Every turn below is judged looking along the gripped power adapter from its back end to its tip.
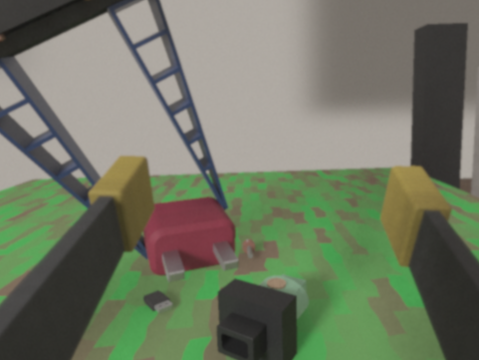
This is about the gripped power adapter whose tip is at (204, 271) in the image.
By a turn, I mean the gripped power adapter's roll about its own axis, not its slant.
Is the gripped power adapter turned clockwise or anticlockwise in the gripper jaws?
anticlockwise
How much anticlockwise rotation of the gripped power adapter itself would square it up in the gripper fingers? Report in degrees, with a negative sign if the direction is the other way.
-27.1
